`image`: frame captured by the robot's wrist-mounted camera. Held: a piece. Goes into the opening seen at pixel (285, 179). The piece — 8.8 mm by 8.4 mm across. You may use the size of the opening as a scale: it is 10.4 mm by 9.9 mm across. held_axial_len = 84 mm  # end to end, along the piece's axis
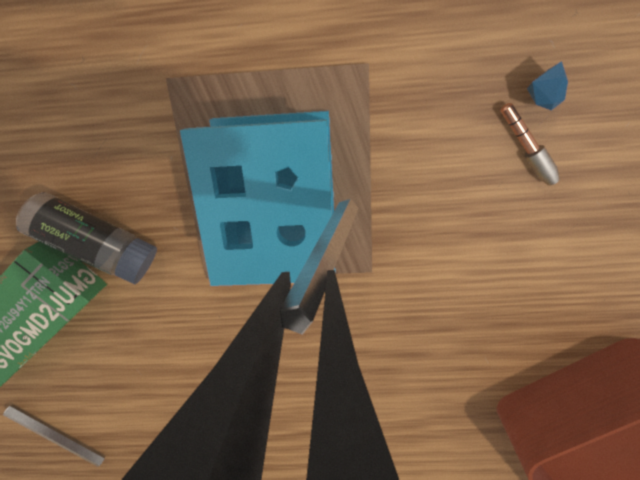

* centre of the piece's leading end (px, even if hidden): x=348, y=207
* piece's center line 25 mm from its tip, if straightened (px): x=349, y=228
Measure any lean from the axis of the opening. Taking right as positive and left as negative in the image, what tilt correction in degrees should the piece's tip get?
-10°
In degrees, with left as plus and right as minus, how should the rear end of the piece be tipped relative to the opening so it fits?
-10°
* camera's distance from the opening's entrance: 17.5 cm
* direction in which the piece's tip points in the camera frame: [0.23, -0.40, 0.89]
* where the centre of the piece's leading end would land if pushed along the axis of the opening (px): x=347, y=204
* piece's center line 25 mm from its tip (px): x=337, y=229
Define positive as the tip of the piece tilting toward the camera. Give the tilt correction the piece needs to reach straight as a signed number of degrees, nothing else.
-3
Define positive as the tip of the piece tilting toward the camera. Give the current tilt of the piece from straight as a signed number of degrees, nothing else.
3
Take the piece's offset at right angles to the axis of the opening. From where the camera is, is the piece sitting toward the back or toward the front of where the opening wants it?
back
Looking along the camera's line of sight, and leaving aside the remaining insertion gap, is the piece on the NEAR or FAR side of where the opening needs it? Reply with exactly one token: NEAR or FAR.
FAR
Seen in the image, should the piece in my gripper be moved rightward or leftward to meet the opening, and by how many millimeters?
Leftward, 29.3 mm
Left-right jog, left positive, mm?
29.3 mm
